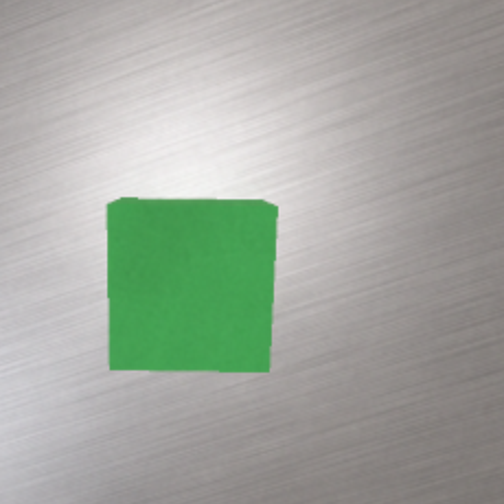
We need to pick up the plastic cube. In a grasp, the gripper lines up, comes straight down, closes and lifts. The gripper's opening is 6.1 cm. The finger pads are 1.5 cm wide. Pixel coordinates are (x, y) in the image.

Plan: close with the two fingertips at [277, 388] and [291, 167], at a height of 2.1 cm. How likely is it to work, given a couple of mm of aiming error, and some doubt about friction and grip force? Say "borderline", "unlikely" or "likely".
borderline
